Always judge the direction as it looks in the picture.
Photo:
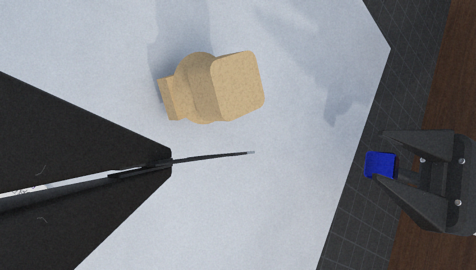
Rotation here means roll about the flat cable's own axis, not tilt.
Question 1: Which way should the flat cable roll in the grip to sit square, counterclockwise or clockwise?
clockwise
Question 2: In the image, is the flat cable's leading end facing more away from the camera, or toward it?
away
